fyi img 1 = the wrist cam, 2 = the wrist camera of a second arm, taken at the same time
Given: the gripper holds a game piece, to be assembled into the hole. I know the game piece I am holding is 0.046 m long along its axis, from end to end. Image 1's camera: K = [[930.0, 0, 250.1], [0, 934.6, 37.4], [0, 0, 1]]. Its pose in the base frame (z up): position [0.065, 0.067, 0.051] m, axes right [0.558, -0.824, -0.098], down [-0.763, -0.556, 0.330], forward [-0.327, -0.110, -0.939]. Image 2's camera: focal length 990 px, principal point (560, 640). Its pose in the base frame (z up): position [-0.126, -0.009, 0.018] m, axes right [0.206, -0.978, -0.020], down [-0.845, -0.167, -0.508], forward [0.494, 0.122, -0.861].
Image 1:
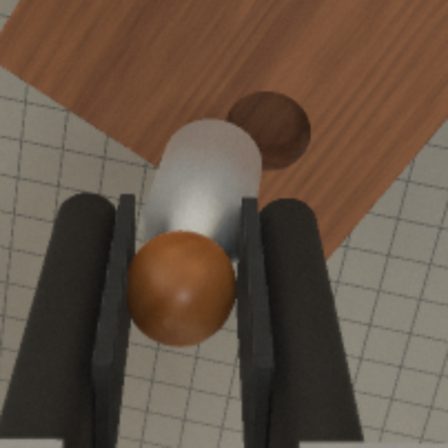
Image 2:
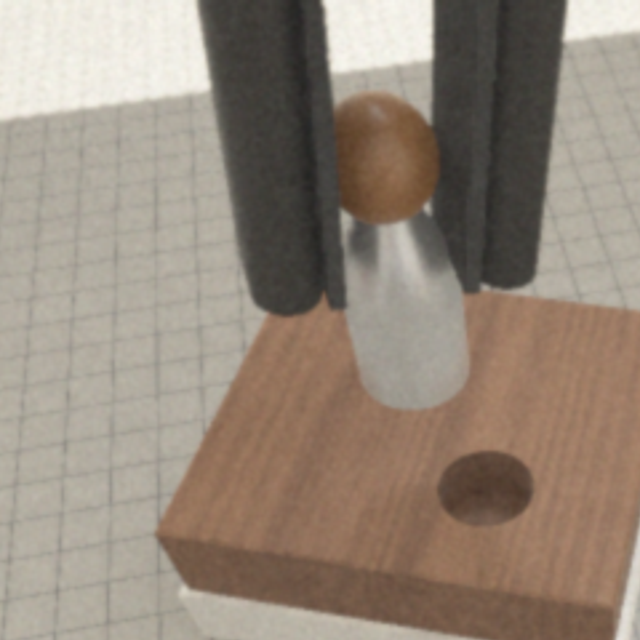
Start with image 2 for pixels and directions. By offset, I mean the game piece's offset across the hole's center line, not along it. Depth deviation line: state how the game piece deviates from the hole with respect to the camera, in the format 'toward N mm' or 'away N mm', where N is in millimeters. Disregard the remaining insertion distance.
away 4.3 mm
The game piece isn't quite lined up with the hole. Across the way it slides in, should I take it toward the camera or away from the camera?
toward
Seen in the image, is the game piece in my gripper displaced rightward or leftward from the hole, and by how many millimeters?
Leftward, 8.9 mm
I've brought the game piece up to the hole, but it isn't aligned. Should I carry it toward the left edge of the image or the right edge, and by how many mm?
The right edge, 8.9 mm
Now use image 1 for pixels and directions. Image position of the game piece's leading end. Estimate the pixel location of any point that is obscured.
(213, 163)
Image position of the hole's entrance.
(267, 131)
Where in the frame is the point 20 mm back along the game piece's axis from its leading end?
(197, 220)
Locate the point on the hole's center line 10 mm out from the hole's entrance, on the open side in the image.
(263, 152)
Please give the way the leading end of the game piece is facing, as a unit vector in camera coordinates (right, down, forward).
[0.09, -0.34, 0.94]
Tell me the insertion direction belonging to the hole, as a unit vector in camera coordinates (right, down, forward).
[0.10, -0.33, 0.94]
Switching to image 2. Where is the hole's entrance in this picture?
(485, 487)
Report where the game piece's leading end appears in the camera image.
(415, 371)
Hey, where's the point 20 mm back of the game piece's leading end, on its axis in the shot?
(398, 272)
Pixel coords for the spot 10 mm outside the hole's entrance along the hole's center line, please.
(481, 452)
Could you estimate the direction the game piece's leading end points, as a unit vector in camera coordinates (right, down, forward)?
[0.00, 0.50, 0.86]
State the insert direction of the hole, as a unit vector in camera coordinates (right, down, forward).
[0.02, 0.51, 0.86]
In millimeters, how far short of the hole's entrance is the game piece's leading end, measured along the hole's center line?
27.2 mm
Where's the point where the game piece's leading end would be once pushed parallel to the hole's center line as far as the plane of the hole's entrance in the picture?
(436, 477)
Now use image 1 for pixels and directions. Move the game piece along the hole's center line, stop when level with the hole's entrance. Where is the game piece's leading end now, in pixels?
(230, 103)
